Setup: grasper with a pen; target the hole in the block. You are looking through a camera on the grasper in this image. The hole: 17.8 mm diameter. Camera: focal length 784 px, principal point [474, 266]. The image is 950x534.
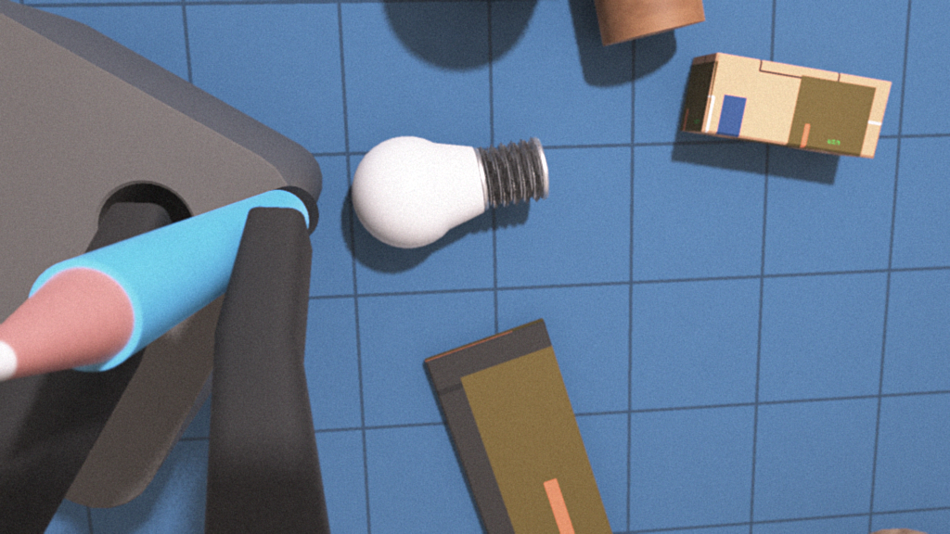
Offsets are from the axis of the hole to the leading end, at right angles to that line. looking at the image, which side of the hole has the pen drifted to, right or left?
right
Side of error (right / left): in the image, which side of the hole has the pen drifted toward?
Right
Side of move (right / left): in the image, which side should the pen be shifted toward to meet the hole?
Left
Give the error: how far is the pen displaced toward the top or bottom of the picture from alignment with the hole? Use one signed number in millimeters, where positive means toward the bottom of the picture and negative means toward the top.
-3.2 mm
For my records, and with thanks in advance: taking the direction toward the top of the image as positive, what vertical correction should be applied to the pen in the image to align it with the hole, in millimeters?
-3.2 mm
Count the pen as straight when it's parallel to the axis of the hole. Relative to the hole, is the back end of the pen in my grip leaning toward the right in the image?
No
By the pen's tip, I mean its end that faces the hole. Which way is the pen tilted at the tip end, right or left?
Right
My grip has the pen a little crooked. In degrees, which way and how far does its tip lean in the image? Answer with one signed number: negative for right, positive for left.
-7°
